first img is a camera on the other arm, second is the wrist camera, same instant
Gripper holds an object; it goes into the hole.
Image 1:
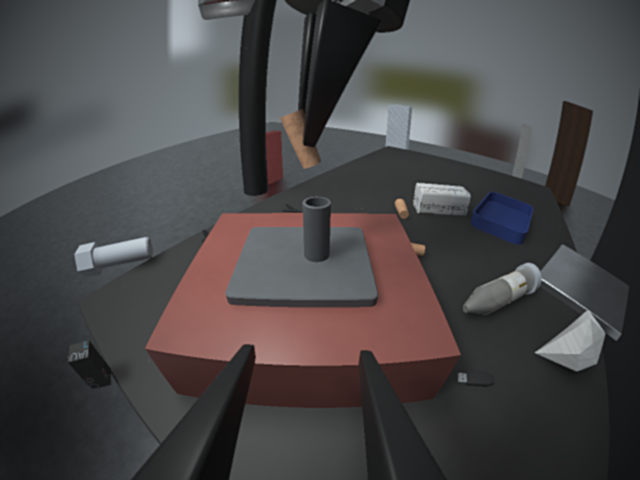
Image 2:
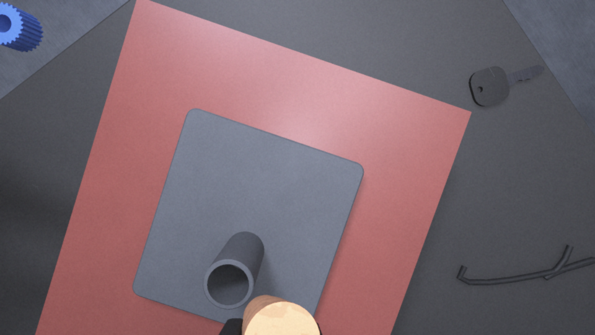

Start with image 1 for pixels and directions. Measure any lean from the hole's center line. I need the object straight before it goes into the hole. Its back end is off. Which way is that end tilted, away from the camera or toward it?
Away from the camera.
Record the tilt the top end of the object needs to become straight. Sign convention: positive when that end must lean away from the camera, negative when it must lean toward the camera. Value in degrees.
-5°
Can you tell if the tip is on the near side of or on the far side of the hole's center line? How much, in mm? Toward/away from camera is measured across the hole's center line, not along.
far side, 15.5 mm
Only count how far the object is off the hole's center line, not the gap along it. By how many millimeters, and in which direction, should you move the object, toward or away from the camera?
15.5 mm toward the camera
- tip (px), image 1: (312, 164)
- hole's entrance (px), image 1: (316, 202)
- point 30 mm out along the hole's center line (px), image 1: (316, 159)
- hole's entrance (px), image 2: (228, 284)
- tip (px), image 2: (264, 317)
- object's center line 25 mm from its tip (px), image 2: (274, 332)
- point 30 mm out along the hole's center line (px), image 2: (207, 325)
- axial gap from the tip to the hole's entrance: 22.0 mm
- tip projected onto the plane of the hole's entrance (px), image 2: (270, 289)
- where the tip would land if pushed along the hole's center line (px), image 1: (312, 193)
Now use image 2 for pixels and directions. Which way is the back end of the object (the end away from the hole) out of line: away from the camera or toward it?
Toward it
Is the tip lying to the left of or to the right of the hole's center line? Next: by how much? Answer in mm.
right, 15.4 mm
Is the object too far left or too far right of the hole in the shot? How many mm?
Right, 15.4 mm
